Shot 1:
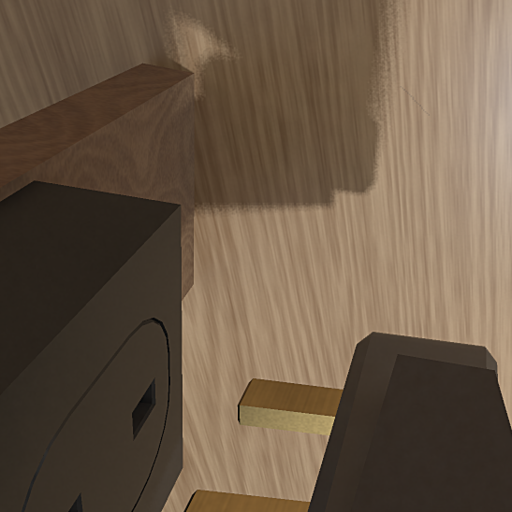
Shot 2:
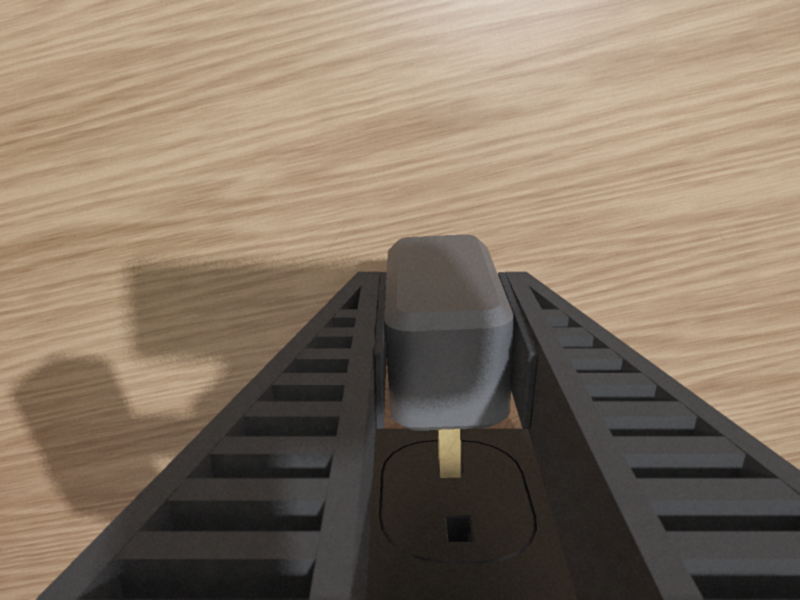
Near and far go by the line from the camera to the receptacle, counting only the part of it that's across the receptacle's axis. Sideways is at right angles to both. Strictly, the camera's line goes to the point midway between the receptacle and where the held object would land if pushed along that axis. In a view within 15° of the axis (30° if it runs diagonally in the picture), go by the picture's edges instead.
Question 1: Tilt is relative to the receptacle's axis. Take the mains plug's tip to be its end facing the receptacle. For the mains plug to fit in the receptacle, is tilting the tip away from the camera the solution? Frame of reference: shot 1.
No
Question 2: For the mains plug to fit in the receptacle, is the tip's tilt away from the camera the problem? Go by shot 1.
Yes
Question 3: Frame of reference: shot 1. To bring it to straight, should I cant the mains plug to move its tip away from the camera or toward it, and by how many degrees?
Tip toward the camera, 4°
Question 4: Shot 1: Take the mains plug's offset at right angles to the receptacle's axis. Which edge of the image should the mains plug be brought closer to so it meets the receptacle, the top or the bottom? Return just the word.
bottom
